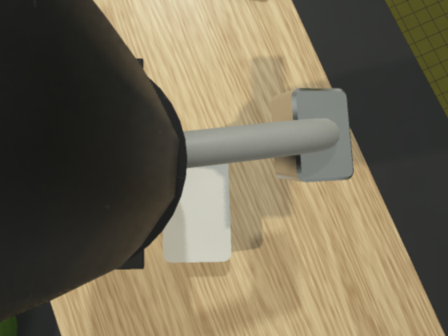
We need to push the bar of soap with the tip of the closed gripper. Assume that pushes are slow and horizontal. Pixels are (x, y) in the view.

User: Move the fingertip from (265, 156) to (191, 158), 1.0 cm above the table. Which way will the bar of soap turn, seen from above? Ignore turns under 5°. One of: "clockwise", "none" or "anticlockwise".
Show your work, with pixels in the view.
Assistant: In the view, it goes mostly left.
The center of mass is at (195, 205).
The push's line passes above the center of mass.
Pushing left, above the center of mass, turns it counterclockwise.
Answer: anticlockwise
